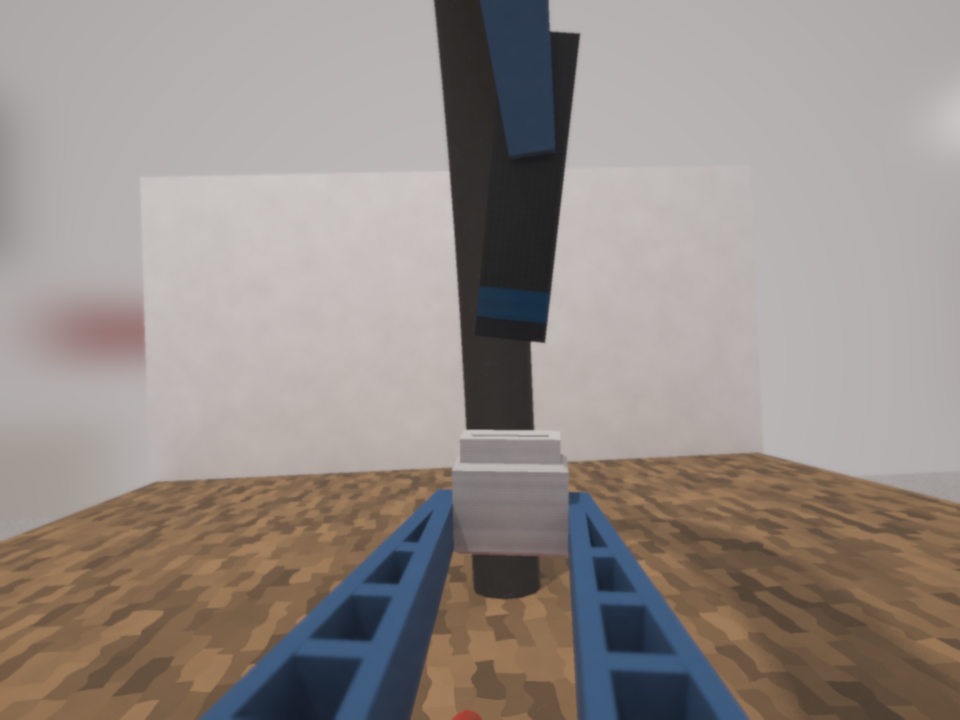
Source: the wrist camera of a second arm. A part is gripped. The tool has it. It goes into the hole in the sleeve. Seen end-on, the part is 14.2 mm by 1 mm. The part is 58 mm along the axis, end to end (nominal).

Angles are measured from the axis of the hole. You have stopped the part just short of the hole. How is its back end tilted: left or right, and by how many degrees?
Right, 7°
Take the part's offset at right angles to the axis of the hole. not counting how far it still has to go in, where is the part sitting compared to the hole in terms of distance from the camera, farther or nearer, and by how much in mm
farther, 3 mm
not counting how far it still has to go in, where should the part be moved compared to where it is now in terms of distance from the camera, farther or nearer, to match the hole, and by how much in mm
nearer, 3 mm
